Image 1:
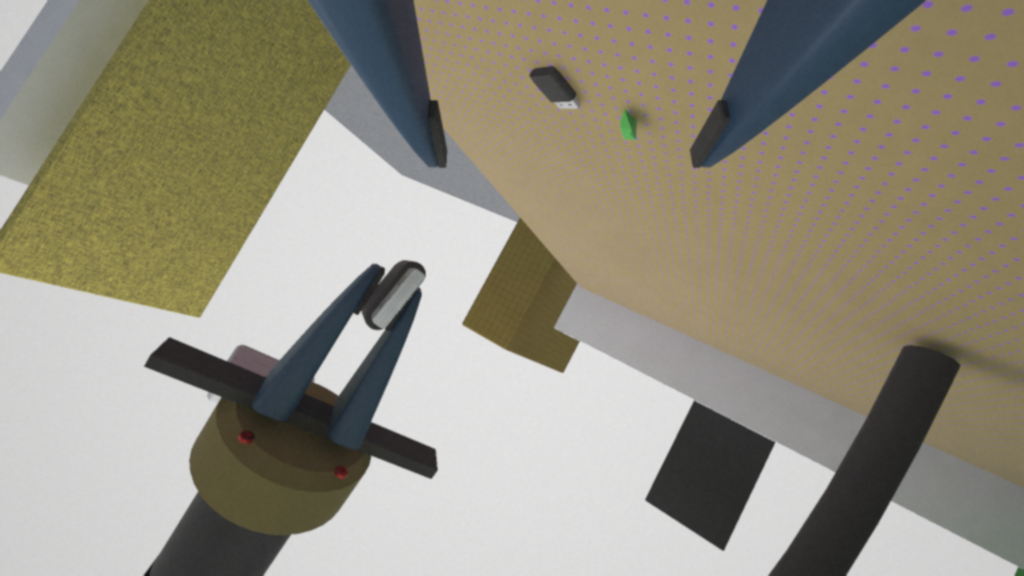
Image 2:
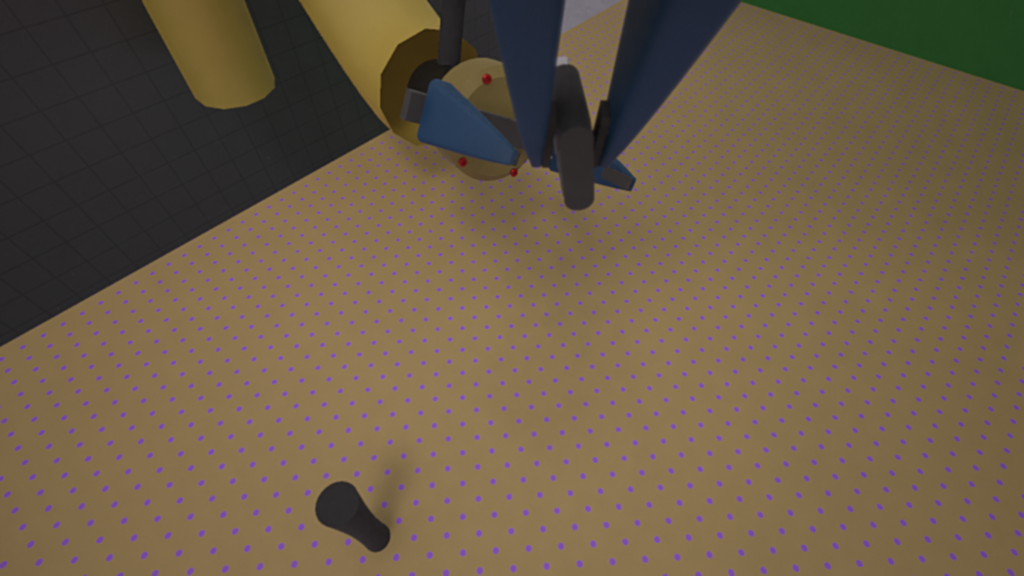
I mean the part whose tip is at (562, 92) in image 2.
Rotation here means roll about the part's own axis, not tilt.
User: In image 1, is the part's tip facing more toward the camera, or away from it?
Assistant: Toward
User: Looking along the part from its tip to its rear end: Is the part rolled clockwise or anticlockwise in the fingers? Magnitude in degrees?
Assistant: 9° clockwise
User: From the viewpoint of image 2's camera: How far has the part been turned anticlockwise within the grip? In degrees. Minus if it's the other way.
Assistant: 9
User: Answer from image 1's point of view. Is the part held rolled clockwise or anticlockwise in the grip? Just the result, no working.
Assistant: Clockwise
